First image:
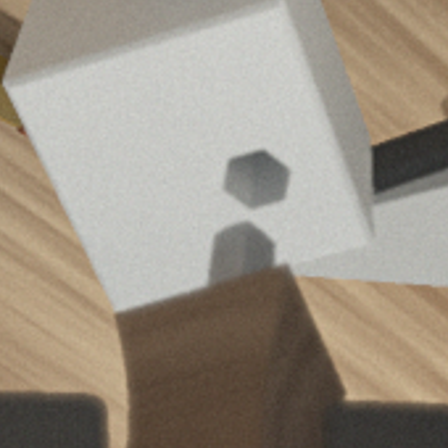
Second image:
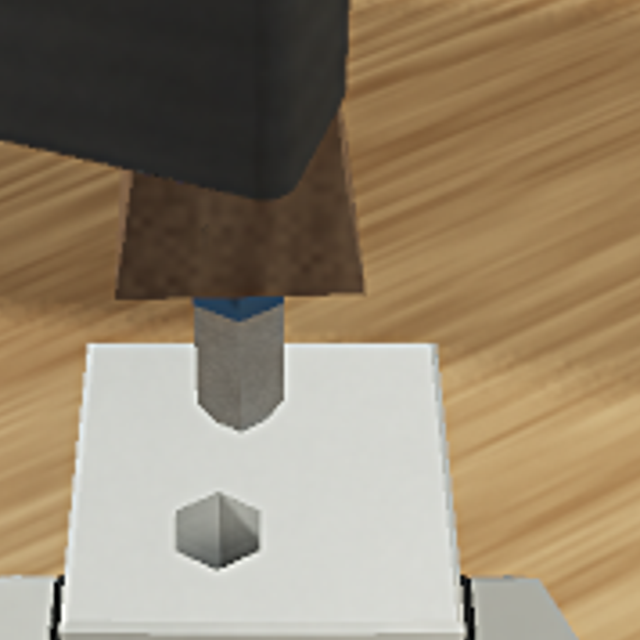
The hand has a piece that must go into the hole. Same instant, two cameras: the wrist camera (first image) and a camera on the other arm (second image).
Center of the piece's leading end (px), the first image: (244, 237)
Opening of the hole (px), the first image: (256, 179)
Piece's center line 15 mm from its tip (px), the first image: (232, 347)
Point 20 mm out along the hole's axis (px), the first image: (246, 310)
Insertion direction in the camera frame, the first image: [0.02, -0.55, 0.84]
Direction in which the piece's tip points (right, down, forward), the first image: [0.03, -0.55, 0.83]
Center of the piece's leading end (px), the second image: (240, 411)
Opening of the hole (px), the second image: (217, 530)
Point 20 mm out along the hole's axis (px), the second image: (210, 313)
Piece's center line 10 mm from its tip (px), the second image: (238, 289)
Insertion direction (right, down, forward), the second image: [0.00, 0.71, 0.71]
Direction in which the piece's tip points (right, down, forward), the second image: [0.00, 0.72, 0.70]
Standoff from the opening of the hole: 0.0117 m
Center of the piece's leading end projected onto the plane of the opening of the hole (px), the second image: (242, 530)
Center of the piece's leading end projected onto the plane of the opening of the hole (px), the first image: (250, 165)
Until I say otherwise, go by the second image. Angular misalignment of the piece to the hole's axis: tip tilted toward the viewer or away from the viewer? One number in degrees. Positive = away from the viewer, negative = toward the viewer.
-1
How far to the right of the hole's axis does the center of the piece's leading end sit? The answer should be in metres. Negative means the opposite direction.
0.0016
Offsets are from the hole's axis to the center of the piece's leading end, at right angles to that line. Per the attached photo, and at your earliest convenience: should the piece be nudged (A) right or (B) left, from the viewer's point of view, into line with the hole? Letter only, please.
B
